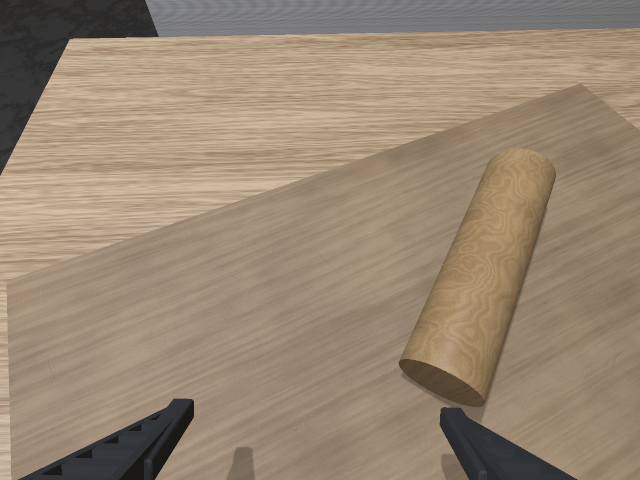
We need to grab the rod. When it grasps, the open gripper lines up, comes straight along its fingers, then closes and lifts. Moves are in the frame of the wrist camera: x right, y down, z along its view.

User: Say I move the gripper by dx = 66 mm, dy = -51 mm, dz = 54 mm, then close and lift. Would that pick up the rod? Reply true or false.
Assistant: false

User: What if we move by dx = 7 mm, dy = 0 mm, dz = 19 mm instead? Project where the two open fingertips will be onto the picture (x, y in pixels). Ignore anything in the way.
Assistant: (227, 387) and (441, 394)

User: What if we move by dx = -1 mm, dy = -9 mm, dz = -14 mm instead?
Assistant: (175, 400) and (451, 409)
